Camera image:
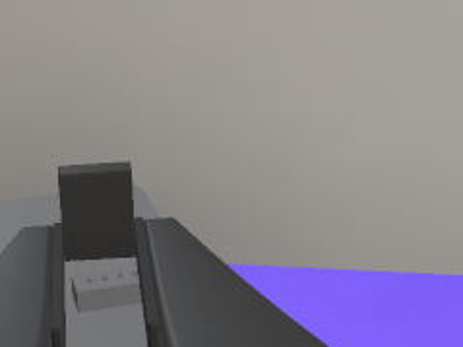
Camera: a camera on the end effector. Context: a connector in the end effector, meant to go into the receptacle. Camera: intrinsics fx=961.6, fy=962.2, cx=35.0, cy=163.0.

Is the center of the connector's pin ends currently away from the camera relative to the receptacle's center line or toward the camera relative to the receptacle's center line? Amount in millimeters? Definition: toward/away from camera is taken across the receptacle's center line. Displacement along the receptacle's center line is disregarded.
Toward, 2.2 mm
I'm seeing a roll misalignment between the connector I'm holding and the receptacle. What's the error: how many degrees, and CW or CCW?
10° CW
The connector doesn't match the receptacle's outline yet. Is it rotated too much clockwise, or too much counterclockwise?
It's rotated too much clockwise.
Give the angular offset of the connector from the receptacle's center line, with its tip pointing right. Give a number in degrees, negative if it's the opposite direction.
0
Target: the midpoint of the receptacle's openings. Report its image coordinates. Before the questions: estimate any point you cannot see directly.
[113, 276]
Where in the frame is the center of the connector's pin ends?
[102, 284]
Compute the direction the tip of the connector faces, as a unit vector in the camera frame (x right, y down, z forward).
[0.09, 0.90, 0.43]
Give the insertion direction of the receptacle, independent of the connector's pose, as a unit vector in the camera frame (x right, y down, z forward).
[0.09, 0.90, 0.43]
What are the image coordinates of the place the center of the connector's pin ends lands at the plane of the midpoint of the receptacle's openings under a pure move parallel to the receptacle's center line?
[102, 284]
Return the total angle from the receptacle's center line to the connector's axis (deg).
0°
